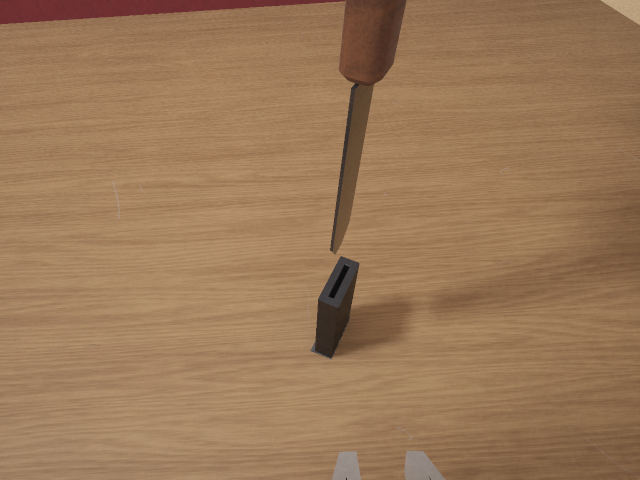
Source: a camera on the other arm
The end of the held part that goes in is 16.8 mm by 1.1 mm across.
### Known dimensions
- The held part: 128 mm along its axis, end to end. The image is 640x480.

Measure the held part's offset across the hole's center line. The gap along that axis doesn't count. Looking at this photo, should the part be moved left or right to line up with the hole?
It should be moved right.

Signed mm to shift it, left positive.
-2.2 mm
